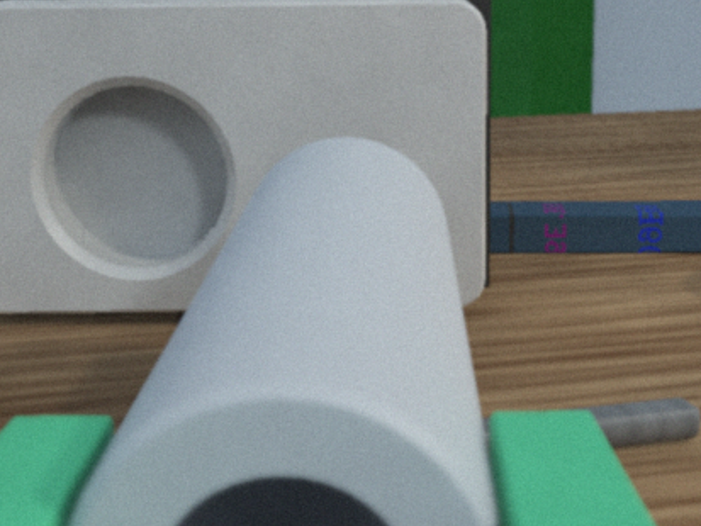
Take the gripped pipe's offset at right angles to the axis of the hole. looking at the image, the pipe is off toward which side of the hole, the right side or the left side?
the right side
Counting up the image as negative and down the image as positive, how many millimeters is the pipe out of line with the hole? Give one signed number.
+3.9 mm
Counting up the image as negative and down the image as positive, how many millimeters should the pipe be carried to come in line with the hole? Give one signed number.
-3.9 mm
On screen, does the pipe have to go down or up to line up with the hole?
Up
